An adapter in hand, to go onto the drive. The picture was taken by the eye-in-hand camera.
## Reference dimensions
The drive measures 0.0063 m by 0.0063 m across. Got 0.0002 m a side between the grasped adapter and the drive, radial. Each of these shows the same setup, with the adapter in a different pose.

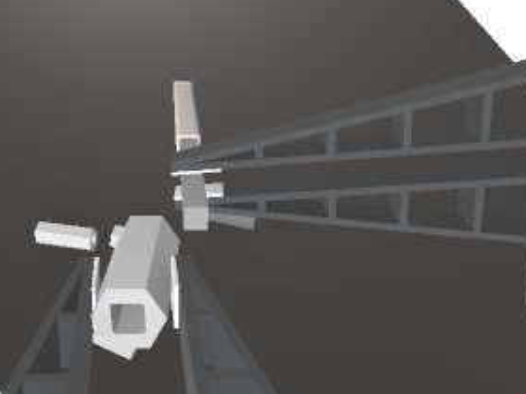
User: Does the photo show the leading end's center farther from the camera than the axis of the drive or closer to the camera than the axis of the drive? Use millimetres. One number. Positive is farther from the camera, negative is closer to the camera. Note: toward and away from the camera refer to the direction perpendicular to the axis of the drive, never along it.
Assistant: 0.2
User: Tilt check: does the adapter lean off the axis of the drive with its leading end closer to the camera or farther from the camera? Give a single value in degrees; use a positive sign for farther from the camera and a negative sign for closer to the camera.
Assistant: 0
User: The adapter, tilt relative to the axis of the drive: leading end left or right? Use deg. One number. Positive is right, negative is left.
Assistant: 5
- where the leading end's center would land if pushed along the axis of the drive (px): (149, 220)
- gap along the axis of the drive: 12.7 mm

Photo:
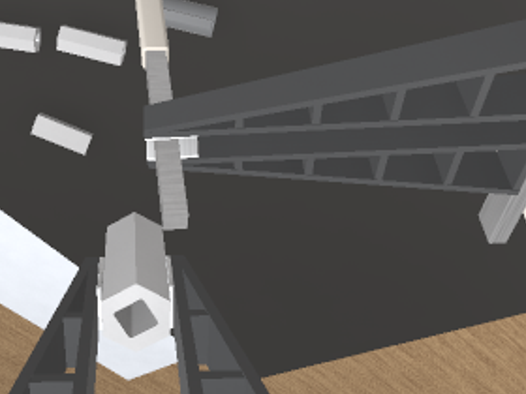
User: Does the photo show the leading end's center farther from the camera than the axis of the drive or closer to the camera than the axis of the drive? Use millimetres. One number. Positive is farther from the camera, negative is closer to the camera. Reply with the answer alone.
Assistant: -3.5
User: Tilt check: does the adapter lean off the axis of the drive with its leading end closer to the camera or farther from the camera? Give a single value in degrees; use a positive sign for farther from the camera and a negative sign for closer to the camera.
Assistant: 29
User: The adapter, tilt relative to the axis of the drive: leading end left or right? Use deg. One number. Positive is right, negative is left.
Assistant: 0
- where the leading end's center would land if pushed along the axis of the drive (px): (132, 217)
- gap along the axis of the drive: 7.5 mm

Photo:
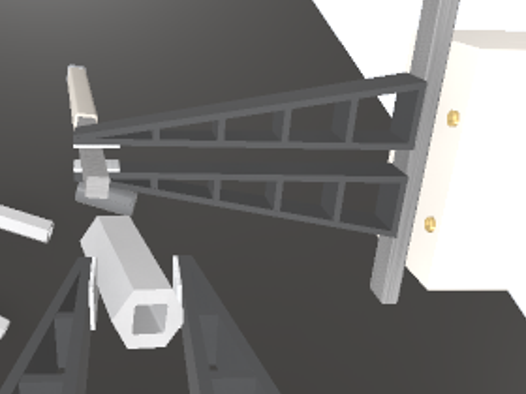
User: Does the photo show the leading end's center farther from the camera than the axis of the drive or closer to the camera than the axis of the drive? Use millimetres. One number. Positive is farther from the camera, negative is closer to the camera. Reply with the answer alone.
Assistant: 3.7
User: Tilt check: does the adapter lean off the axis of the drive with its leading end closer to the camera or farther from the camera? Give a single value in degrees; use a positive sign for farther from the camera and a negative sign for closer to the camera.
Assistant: -2
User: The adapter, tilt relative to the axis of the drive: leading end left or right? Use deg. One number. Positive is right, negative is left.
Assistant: -7
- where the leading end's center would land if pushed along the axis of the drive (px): (102, 199)
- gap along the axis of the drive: 28.0 mm

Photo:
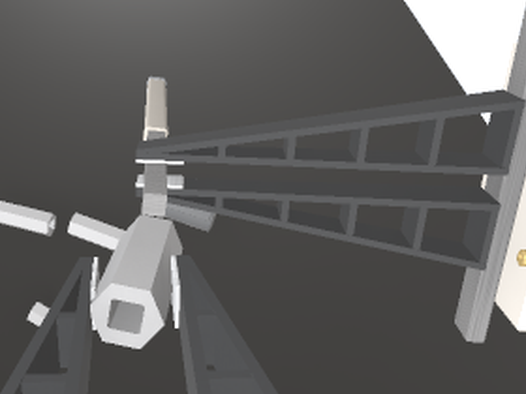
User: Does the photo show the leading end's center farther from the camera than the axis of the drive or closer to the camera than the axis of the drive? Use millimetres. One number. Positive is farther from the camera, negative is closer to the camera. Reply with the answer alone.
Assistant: 2.2
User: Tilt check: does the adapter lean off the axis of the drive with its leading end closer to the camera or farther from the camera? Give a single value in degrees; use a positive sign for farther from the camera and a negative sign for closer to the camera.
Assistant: 1
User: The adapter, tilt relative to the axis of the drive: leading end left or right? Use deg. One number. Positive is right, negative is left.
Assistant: 7
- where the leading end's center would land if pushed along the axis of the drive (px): (152, 212)
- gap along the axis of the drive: 19.5 mm

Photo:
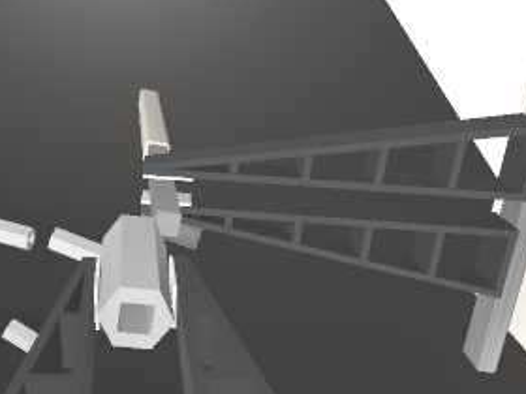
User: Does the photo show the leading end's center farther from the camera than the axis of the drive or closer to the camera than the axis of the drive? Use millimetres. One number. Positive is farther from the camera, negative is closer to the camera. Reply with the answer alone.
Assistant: 1.2
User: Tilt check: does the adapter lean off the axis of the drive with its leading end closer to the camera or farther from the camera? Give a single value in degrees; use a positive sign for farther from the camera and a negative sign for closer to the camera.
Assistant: -1
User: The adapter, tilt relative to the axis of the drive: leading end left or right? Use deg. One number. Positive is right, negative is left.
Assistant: 0
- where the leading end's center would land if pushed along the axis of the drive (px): (134, 231)
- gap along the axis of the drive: 6.1 mm

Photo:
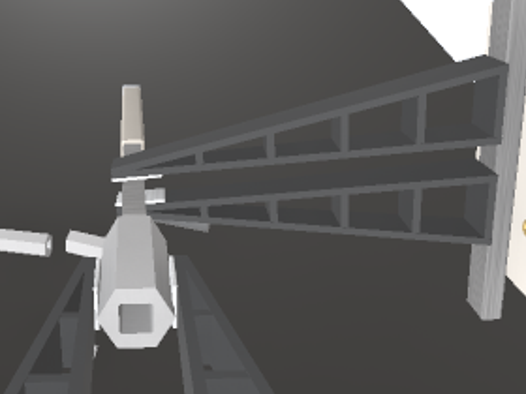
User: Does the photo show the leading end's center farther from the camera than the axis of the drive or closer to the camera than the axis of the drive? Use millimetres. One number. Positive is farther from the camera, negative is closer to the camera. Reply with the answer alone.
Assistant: 0.0
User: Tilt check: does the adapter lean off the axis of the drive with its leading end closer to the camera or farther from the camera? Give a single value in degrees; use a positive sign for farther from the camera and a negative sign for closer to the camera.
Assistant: 0
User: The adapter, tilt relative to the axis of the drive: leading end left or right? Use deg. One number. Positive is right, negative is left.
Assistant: 0
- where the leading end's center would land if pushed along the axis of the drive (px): (134, 226)
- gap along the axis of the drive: 9.1 mm
